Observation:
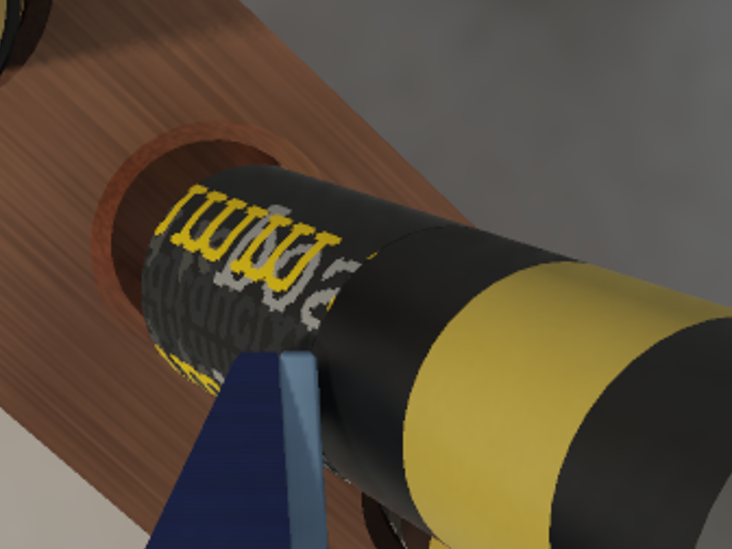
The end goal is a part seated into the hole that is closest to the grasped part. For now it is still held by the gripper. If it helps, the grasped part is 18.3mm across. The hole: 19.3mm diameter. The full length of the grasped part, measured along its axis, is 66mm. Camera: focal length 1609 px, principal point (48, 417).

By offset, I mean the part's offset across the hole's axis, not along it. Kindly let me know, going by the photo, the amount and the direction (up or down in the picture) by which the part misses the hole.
Up, 1.7 mm
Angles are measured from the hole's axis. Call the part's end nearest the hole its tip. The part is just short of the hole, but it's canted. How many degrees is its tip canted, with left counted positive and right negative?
+19°
